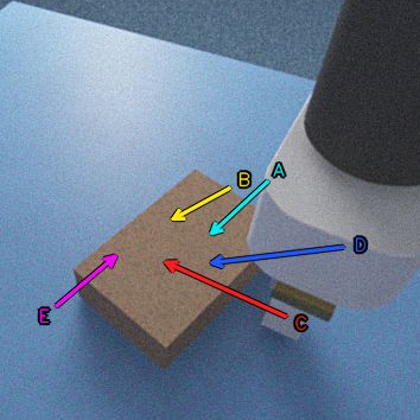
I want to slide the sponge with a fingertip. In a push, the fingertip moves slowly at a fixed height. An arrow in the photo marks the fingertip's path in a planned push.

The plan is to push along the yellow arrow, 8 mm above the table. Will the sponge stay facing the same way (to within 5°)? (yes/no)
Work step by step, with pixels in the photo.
The push goes from (229, 188) to (173, 218).
In the photo, it goes mostly left.
The center of mass is at (181, 261). Projected to the push's height, it's at (180, 267).
The push's line passes above the center of mass.
Pushing left, above the center of mass, turns it counterclockwise.
Answer: no
